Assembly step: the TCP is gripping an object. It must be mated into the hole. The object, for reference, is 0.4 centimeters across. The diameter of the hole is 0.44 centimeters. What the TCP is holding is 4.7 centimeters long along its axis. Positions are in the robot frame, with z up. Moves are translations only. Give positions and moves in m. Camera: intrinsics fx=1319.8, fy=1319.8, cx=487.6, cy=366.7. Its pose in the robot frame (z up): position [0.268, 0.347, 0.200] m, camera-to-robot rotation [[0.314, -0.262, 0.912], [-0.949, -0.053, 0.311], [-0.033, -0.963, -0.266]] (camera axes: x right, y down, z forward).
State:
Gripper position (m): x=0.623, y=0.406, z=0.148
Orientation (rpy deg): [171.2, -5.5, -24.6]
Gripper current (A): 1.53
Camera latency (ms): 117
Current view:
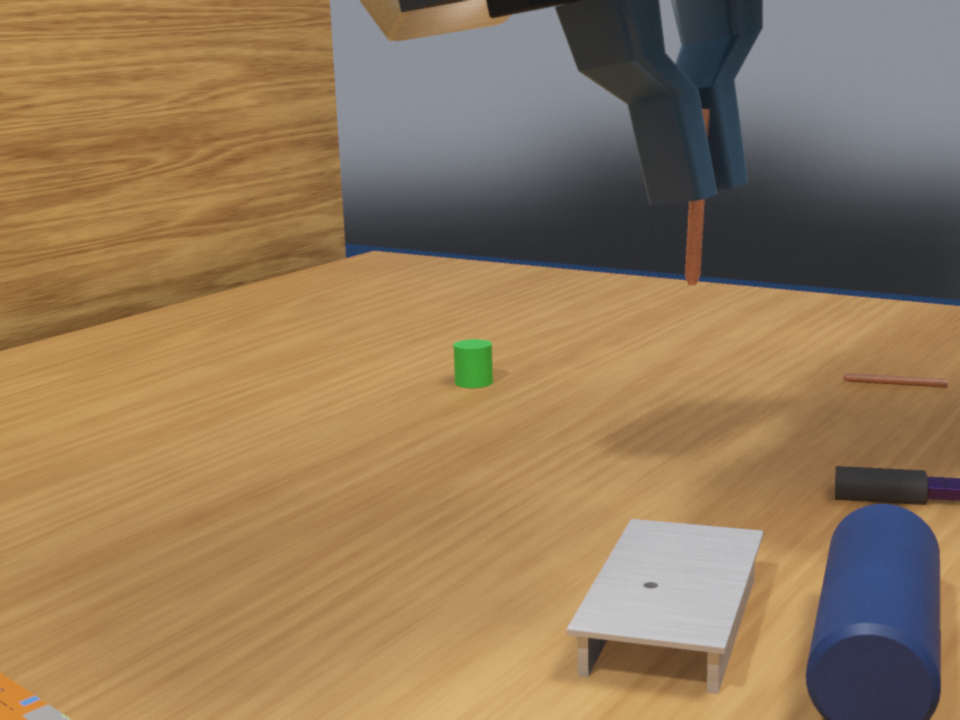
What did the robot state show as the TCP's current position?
x=0.623, y=0.406, z=0.148
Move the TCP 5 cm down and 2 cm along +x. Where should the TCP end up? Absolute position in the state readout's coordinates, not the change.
x=0.643, y=0.406, z=0.098
